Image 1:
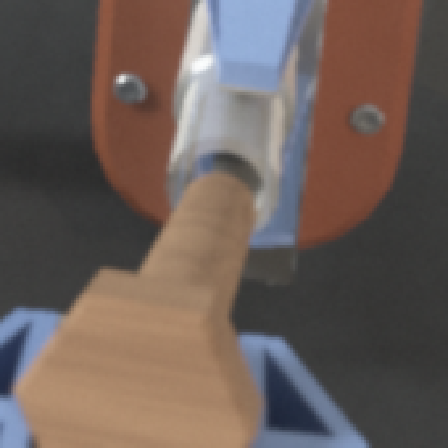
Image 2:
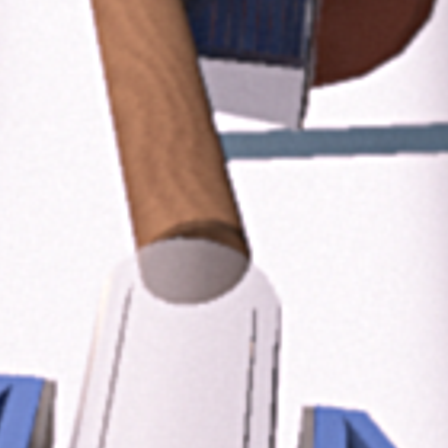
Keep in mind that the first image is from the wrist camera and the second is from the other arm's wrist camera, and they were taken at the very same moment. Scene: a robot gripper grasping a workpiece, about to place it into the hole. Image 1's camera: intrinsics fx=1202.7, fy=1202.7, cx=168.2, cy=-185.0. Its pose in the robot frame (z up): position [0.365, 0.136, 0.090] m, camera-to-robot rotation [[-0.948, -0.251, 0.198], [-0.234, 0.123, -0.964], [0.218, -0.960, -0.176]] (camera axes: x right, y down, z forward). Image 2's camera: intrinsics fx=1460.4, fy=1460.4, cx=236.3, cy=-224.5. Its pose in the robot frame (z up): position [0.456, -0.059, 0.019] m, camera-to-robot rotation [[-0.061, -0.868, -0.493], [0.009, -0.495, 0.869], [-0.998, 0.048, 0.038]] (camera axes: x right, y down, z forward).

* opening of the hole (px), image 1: (222, 189)
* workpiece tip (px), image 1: (218, 210)
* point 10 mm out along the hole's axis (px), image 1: (215, 237)
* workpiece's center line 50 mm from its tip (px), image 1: (138, 400)
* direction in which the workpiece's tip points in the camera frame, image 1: [0.15, 0.07, 0.99]
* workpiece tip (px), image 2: (197, 266)
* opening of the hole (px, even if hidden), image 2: (189, 313)
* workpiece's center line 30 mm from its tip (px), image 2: (139, 19)
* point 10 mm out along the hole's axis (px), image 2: (201, 218)
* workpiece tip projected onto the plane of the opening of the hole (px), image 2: (191, 312)
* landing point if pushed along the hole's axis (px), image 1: (221, 189)

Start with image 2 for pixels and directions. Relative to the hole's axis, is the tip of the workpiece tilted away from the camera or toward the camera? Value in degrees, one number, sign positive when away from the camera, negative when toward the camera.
+3

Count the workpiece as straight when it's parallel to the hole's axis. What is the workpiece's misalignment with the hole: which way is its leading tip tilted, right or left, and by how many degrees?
Right, 15 degrees

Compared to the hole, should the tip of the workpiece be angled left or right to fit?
Left.

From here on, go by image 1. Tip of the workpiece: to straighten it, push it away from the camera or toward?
Toward

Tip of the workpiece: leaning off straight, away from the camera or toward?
Away
